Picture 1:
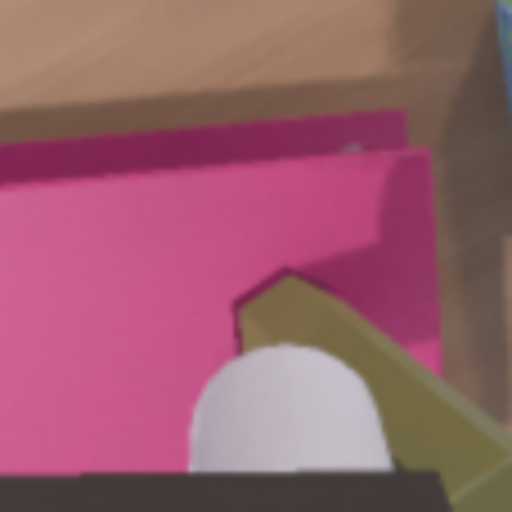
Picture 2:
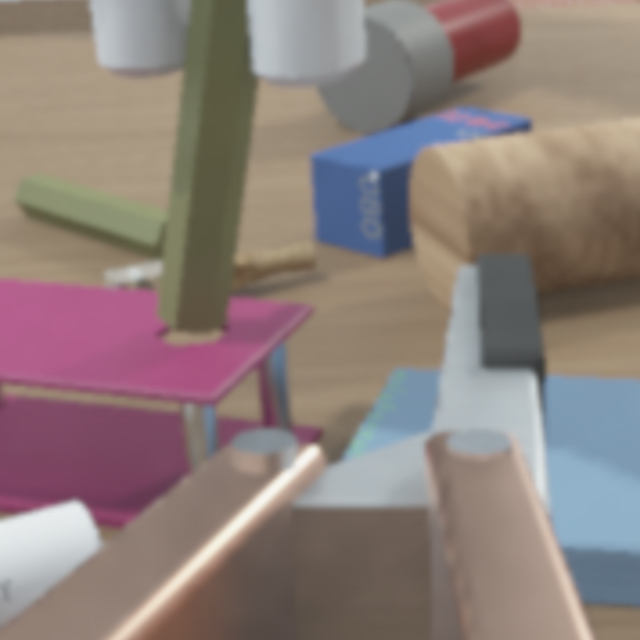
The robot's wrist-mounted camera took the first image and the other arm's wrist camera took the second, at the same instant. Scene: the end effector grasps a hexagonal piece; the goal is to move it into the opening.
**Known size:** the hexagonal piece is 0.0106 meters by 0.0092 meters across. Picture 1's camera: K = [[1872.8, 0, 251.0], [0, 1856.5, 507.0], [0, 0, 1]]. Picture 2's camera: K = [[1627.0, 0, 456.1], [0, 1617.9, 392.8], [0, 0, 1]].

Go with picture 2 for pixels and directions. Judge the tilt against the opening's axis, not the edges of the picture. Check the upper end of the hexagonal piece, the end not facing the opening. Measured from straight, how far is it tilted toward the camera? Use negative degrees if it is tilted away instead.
6°
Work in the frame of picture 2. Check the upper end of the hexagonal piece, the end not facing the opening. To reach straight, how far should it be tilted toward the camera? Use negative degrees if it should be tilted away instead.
-6°
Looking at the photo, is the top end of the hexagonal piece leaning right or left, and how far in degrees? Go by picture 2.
Right, 11°
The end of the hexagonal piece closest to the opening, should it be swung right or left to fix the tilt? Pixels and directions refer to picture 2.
It should be swung right.
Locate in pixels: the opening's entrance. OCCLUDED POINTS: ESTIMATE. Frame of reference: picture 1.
(289, 327)
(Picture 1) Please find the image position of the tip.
(290, 332)
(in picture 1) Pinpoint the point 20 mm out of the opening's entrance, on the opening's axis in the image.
(301, 392)
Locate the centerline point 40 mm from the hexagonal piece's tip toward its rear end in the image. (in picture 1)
(439, 468)
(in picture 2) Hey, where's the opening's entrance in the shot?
(192, 331)
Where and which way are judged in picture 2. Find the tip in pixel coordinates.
(191, 320)
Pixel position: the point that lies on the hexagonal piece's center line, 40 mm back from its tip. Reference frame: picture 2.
(222, 67)
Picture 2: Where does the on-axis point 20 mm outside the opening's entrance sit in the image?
(179, 205)
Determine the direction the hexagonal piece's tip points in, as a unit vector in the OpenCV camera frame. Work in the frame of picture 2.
[-0.18, 0.87, 0.46]
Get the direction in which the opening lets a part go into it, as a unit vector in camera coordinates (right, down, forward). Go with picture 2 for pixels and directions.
[0.03, 0.91, 0.41]
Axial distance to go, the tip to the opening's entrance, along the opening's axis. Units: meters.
0.002 m
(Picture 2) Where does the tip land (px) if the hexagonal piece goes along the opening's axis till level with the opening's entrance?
(192, 331)
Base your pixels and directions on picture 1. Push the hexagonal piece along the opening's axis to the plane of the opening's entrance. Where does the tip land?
(289, 327)
